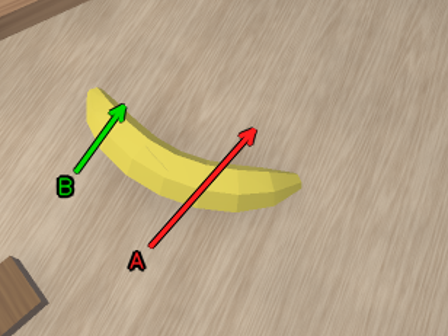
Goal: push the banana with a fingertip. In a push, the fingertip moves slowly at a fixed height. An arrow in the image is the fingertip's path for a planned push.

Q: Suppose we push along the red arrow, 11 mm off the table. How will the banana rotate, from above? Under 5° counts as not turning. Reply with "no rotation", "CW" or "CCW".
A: CCW
